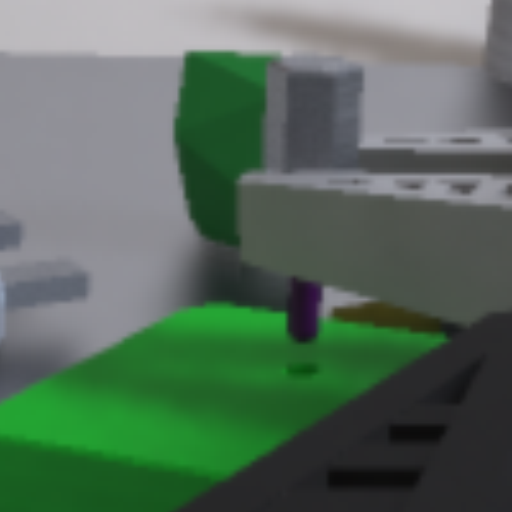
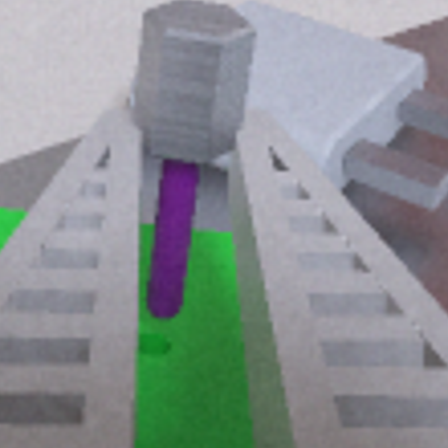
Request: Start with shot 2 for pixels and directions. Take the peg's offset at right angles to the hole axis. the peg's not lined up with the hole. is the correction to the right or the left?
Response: to the left
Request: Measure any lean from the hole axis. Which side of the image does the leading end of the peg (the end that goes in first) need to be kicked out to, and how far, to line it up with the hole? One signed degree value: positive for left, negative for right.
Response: -2°
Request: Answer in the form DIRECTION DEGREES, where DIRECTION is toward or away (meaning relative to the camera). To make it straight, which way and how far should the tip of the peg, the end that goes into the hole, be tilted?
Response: toward 3
